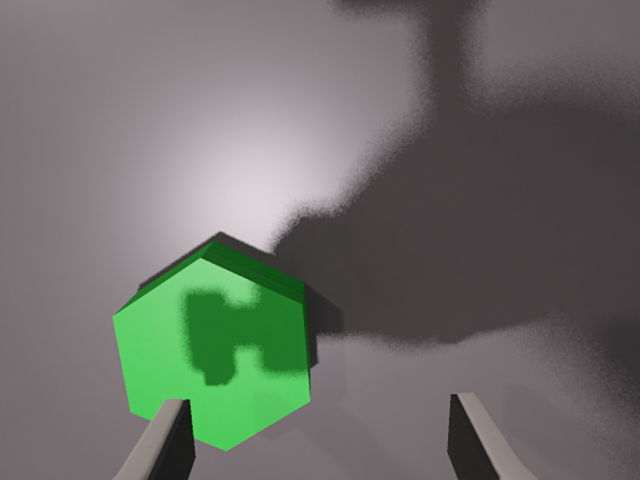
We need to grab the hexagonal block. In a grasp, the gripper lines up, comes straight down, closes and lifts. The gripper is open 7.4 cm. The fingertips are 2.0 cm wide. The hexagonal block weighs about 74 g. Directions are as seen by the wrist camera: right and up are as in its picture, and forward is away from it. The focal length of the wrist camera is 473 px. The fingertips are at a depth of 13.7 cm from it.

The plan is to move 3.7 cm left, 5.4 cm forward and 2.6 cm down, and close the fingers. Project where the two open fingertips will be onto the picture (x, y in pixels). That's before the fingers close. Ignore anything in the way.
(136, 440) and (319, 436)

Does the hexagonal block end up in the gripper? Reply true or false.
false

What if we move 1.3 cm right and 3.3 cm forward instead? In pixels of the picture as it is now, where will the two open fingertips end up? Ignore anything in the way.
(253, 391) and (459, 387)

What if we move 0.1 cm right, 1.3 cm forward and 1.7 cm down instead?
(207, 466) and (440, 461)

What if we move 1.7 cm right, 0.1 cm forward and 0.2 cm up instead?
(251, 419) and (503, 414)

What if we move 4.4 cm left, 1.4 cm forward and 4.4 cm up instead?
(66, 271) and (299, 267)

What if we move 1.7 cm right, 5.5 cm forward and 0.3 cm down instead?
(271, 382) and (453, 379)

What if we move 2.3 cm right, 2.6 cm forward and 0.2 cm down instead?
(280, 402) and (494, 398)
